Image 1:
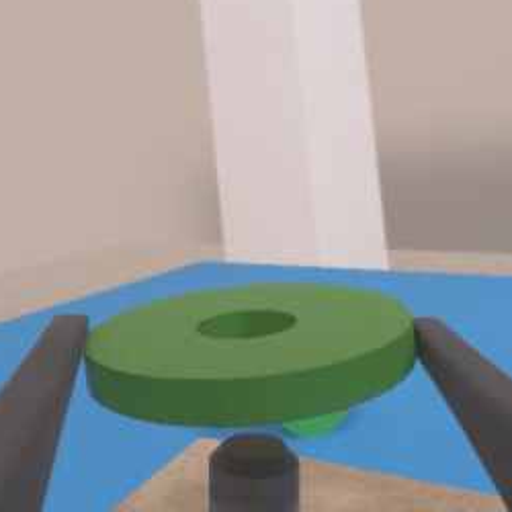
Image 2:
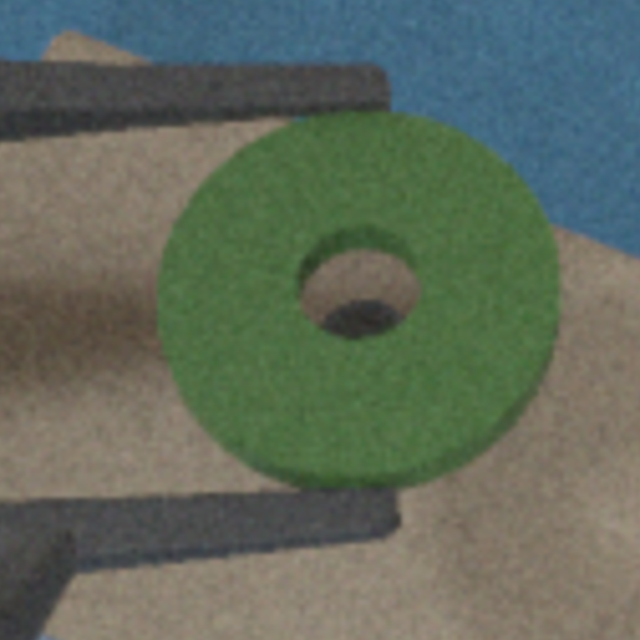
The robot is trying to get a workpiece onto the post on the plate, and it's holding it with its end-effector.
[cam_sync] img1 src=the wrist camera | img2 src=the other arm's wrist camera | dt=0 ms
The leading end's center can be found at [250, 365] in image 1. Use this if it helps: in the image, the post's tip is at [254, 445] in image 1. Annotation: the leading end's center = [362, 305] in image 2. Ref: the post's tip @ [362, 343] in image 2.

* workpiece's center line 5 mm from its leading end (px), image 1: [246, 332]
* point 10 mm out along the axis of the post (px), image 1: [254, 379]
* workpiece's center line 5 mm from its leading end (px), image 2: [359, 286]
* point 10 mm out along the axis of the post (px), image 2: [357, 315]
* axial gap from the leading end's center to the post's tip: 11.9 mm
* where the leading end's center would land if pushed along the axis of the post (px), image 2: [368, 339]
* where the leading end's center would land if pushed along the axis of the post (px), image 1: [250, 443]
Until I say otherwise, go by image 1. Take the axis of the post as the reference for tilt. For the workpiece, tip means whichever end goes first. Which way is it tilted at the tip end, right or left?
right
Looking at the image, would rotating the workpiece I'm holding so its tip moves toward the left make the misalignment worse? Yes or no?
No
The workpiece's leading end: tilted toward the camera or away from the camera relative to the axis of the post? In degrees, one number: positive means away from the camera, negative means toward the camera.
0
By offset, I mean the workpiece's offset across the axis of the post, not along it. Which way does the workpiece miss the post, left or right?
left
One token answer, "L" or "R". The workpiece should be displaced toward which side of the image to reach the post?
R
